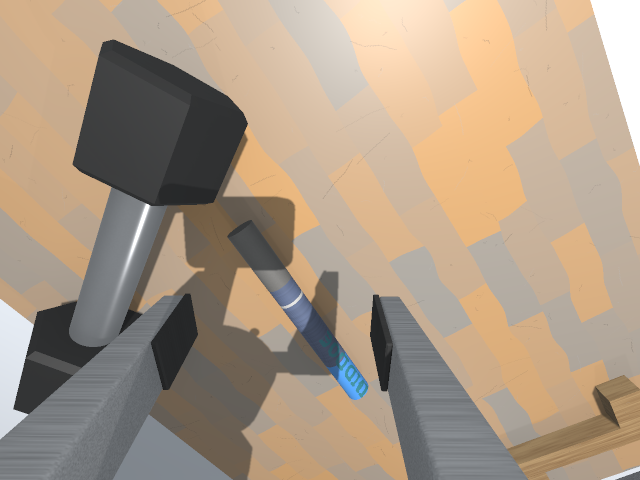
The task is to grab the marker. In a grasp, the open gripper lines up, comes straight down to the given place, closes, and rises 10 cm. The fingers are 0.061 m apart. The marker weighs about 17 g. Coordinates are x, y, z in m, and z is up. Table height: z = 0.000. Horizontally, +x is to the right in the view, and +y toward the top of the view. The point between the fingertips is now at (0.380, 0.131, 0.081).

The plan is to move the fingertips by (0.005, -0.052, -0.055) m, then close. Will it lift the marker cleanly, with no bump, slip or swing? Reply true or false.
false

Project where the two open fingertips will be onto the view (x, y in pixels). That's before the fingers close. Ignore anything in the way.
(253, 331) and (360, 331)

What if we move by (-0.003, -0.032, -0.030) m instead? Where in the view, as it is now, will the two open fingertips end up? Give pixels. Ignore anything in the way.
(221, 331) and (350, 332)
